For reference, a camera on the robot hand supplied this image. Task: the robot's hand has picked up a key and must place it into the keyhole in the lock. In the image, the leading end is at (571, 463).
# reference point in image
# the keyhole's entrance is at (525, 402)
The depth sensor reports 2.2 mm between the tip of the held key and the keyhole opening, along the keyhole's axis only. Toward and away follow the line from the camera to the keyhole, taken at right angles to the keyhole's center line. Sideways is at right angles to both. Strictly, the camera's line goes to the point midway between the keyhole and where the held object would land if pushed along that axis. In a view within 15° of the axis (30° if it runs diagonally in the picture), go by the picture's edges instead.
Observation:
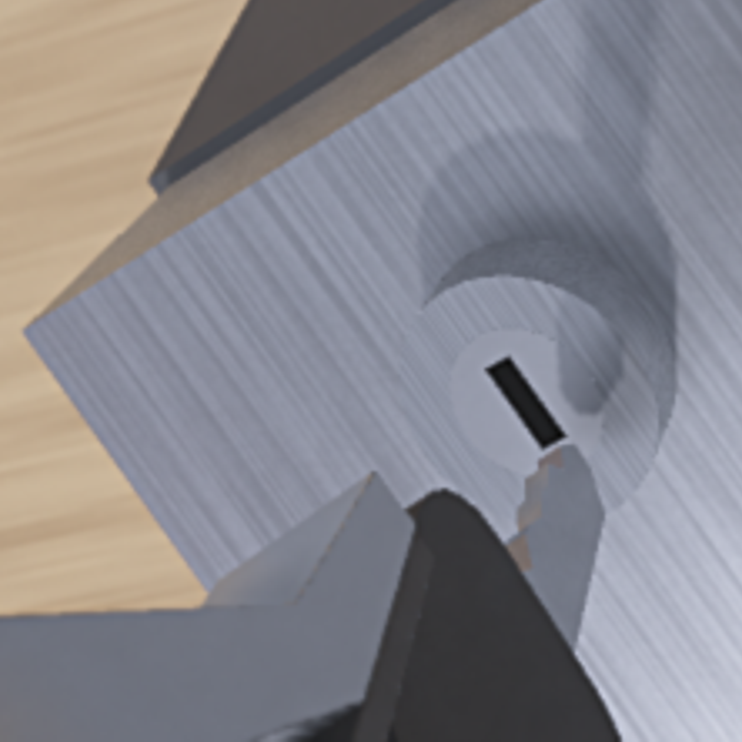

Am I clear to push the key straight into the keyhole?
No. Swing the key's rear end 4° to the left and 17° away from the viewer, pivoting on its leading end. Shift the key 5.7 mm to the left and 1.0 mm toward the viewer. Then push it straight in.
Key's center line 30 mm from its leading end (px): (512, 678)
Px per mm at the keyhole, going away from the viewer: 9.6
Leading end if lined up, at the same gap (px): (516, 419)
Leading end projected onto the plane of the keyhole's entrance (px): (579, 445)
